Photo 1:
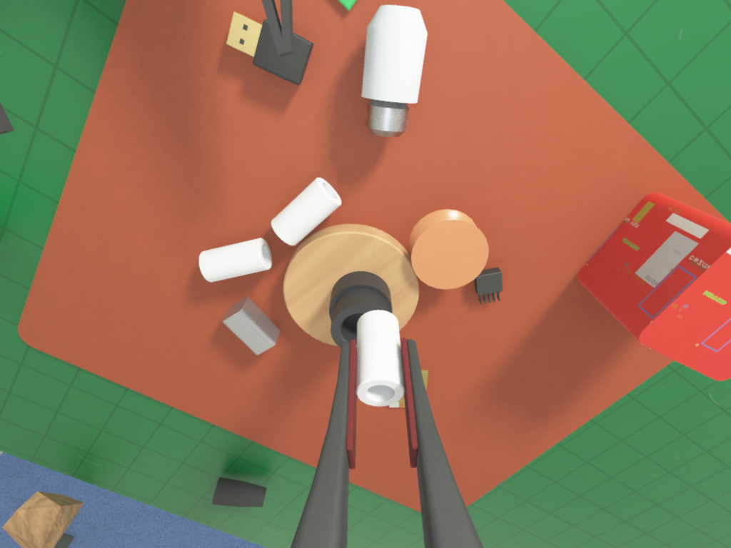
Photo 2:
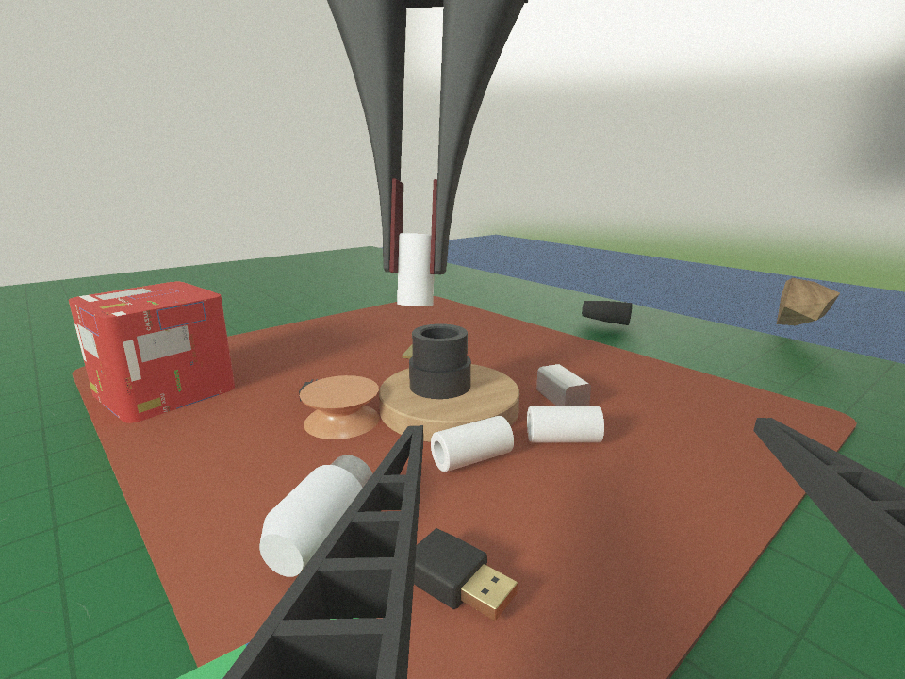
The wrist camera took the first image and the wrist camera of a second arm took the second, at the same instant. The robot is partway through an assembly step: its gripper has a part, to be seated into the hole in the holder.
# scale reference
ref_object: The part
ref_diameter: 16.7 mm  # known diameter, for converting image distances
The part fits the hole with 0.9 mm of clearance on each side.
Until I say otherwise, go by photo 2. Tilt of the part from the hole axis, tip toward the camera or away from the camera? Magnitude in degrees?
toward, 10 degrees

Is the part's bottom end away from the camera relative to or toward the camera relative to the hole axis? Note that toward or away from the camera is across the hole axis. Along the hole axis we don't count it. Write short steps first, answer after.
Photo 2: tip at (415, 304), hole at (439, 332)
Photo 1: tip at (377, 324), hole at (360, 330)
Let g be the gap along the axis, d the offset away from photo 2's camera, and s the offset to the right in photo 2
s ≈ -11.8 mm
In photo 2 it looks 13.0 mm out along the axis: 0.95 g + 0.31 d + 0.01 s = 13.0
In photo 1 it looks -2.5 mm out along the axis: 0.6 g + 0.76 d + 0.23 s = -2.5
Solving: g = 18.5 mm, d = -14.3 mm
Final answer: toward

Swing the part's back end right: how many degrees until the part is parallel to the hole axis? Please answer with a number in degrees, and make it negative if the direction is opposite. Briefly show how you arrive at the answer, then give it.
Tip at (415, 304)
30 mm back along its center line: (417, 238)
If it were straight, that would be at (413, 239)
The difference has a component of 3.5 px right
At about 2.22 px/mm, that's 3.5 / 2.22 = 1.6 mm
Its back end leans asin(1.6 / 30) = 3° that way, so its tip points left
Final answer: -3

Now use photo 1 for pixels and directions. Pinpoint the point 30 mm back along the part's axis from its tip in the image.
(380, 388)

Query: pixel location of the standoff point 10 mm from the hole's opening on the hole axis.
(360, 344)

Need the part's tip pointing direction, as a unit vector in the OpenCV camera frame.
[0.00, -0.63, 0.78]

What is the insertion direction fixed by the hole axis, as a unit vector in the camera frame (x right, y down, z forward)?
[0.00, -0.48, 0.88]

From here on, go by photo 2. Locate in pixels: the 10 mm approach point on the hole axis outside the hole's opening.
(439, 313)

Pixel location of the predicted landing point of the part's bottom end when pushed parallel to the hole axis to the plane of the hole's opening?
(416, 341)

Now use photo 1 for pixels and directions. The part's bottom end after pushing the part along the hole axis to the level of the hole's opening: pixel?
(376, 300)

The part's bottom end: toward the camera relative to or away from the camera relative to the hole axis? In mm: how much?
toward, 16.9 mm

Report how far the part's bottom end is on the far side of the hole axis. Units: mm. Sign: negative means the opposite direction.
-16.9
